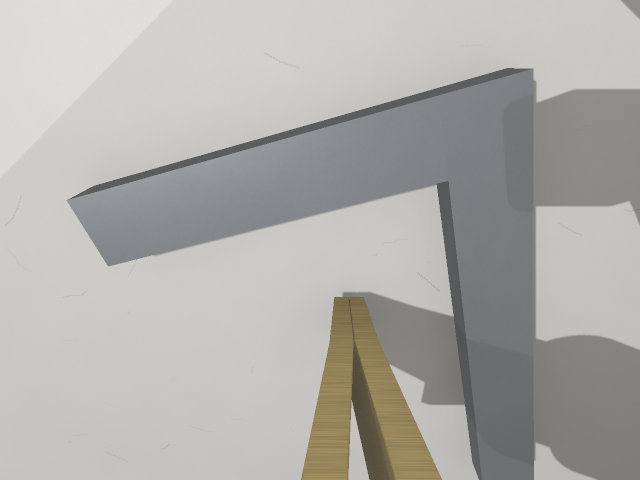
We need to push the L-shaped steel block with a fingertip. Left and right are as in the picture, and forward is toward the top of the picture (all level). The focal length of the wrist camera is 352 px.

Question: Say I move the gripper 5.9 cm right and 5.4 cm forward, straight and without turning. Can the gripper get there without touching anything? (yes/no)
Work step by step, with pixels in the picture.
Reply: Path of the gripper's tip: (347, 324) to (567, 170)
Height above the table: 0.5 cm to 0.5 cm
After 3.3 cm, a finger hits the L-shaped steel block at (457, 250).
Answer: no

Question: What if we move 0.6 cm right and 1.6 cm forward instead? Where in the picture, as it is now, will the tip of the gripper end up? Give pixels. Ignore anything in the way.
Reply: (368, 286)

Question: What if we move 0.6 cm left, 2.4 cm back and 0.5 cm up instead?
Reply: (330, 385)

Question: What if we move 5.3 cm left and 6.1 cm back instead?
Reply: (216, 438)
